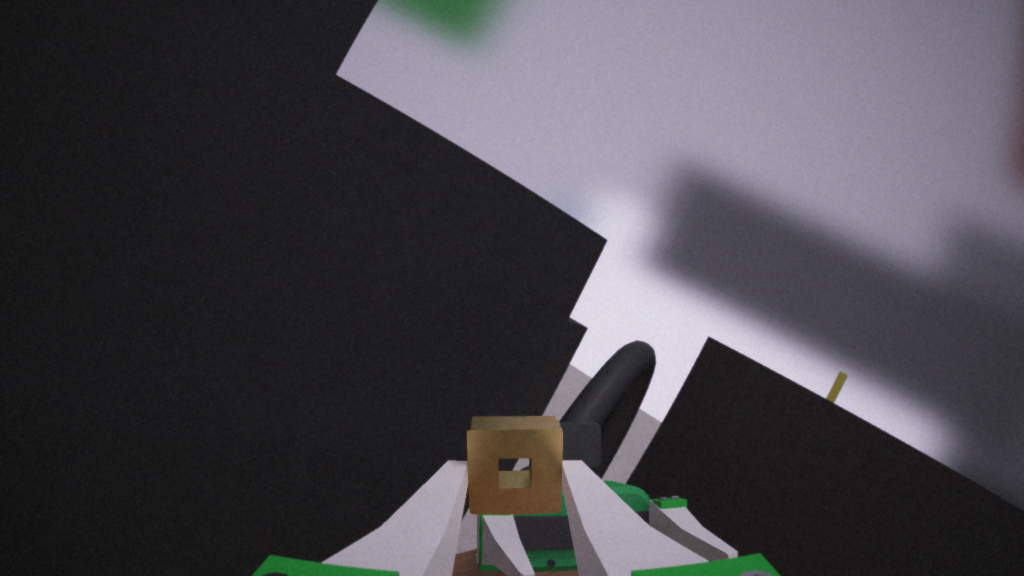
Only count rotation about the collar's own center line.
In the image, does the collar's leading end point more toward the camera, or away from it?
Away
